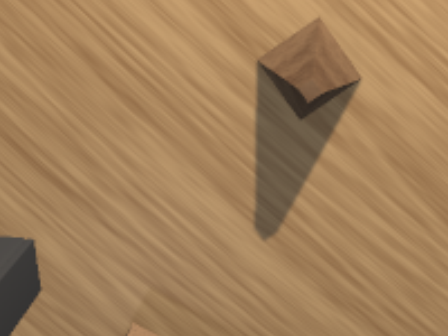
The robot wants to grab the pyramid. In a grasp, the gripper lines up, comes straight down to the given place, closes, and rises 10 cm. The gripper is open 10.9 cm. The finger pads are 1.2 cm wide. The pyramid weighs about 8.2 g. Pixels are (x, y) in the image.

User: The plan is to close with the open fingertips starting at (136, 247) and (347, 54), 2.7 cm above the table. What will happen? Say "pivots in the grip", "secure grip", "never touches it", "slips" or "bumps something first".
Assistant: secure grip
